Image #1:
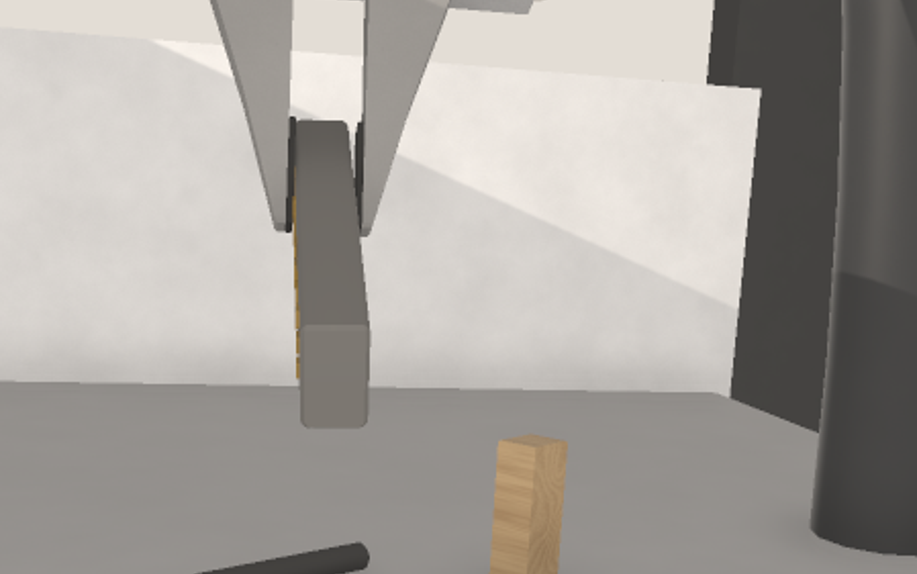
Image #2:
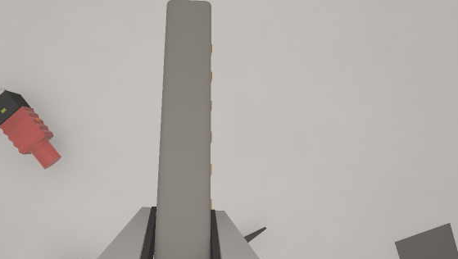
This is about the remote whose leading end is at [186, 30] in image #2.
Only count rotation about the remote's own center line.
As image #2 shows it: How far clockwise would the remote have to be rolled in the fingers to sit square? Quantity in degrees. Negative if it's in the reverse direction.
-3
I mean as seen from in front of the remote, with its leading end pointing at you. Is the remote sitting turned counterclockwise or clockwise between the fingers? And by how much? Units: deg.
counterclockwise, 3°
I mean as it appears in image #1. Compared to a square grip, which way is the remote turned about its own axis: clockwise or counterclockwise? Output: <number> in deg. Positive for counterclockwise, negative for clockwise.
3
